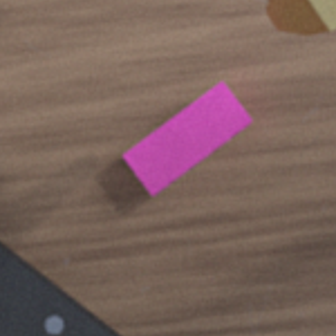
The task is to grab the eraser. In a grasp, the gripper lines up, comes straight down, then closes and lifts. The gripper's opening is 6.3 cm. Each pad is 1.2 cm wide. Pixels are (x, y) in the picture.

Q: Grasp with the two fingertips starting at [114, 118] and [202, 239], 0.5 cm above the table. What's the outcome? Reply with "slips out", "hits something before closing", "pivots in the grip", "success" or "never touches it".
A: success
